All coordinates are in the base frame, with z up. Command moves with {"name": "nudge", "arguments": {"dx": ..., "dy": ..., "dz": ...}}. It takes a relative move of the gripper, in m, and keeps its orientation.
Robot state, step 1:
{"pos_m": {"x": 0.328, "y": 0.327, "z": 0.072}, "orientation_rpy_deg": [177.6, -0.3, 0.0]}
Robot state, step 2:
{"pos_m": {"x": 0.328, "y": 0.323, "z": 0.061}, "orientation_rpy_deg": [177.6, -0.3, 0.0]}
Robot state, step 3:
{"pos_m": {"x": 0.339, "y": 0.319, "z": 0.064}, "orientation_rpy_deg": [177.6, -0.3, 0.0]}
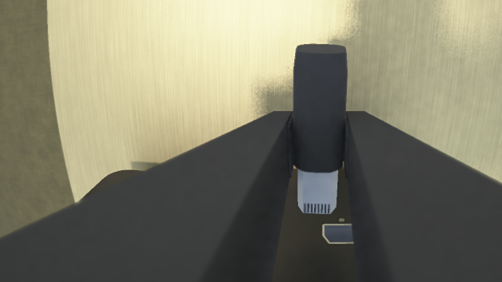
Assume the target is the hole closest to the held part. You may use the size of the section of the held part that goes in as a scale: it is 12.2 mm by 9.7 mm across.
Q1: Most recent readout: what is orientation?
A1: [177.6, -0.3, 0.0]
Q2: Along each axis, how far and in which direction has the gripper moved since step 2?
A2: {"x": 0.011, "y": -0.004, "z": 0.003}
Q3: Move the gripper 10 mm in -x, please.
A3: {"name": "nudge", "arguments": {"dx": -0.010, "dy": 0.000, "dz": 0.000}}
